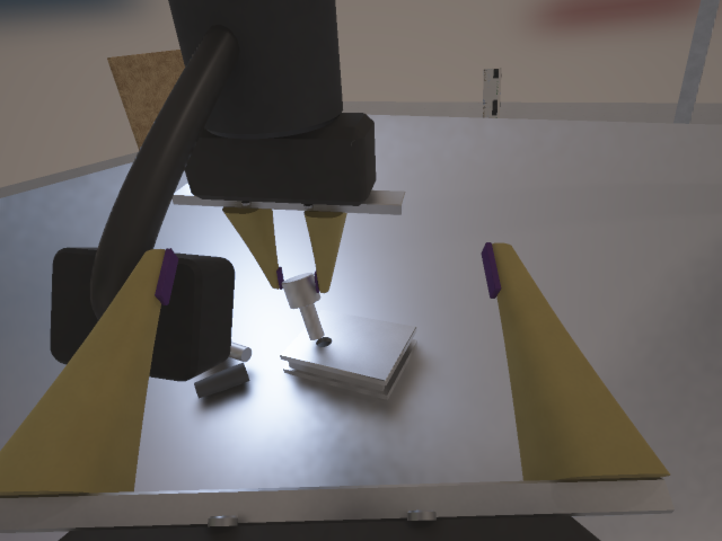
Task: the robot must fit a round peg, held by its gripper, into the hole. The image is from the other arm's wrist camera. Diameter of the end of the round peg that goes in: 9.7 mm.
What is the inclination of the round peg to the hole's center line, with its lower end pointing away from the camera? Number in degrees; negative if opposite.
-20

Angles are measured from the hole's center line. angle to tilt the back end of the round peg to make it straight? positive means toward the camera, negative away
+20°

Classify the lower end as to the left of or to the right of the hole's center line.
left

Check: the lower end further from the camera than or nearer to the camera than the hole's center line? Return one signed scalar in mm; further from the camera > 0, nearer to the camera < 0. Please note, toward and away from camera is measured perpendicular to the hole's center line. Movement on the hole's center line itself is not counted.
1.3

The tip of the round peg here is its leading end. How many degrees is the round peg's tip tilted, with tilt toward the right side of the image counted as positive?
8°

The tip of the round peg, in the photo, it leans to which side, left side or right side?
right

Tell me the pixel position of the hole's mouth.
[324, 341]

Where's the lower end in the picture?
[317, 337]

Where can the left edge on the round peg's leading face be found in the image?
[309, 339]

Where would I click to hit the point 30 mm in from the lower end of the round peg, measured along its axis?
[302, 292]

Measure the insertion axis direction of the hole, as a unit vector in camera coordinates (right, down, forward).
[0.11, 0.87, 0.48]

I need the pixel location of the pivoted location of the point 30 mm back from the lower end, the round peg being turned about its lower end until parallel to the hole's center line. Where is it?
[309, 296]

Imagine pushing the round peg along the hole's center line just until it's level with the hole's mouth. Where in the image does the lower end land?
[318, 341]
